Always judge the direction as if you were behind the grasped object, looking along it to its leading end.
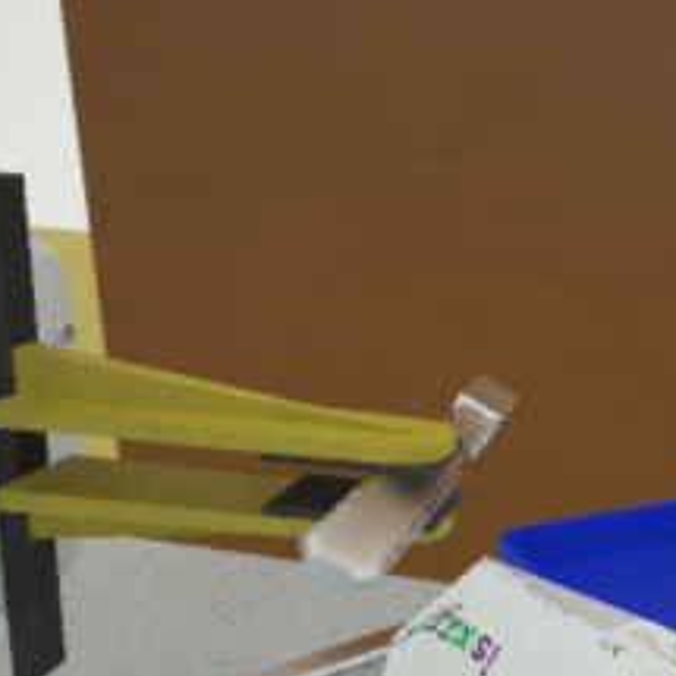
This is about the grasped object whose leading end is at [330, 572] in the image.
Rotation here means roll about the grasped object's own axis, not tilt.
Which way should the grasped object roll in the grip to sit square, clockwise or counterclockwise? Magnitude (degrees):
clockwise, 26°
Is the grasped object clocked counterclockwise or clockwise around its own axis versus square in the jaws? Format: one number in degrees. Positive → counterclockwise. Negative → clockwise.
26
